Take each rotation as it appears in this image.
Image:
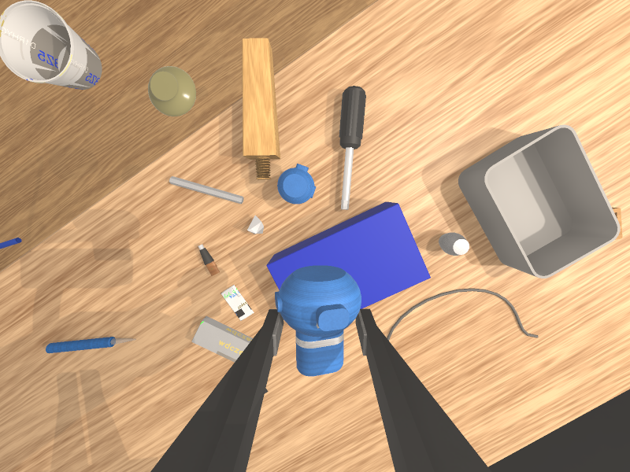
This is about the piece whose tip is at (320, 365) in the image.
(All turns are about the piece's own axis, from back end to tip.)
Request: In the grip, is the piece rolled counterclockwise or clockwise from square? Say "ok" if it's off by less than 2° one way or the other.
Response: counterclockwise
